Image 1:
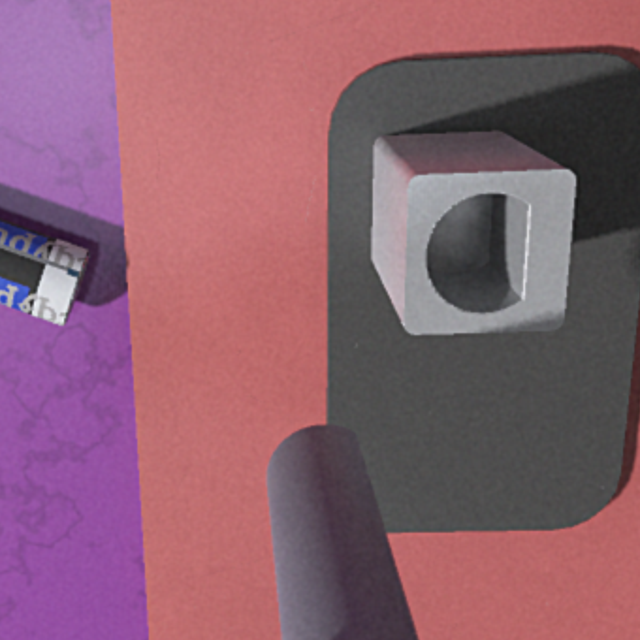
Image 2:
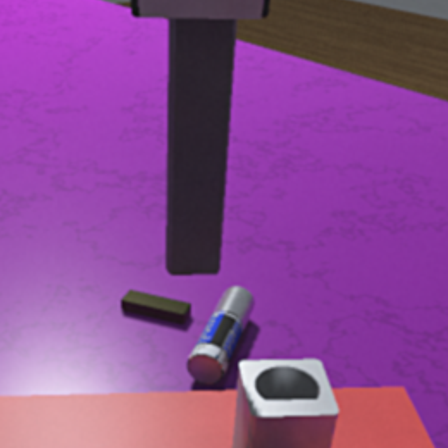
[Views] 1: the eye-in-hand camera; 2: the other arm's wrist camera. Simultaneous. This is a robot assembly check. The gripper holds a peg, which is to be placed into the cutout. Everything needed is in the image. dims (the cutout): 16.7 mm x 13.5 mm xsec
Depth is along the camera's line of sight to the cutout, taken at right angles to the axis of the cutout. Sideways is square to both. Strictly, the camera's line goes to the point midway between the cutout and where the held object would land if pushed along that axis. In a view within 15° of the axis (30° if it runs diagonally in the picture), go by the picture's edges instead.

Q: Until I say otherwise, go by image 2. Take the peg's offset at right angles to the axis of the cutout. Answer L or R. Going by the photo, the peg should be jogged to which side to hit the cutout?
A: R

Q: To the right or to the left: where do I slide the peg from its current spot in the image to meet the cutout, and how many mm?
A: To the right, 27.3 mm

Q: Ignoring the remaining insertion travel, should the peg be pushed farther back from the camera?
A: No.
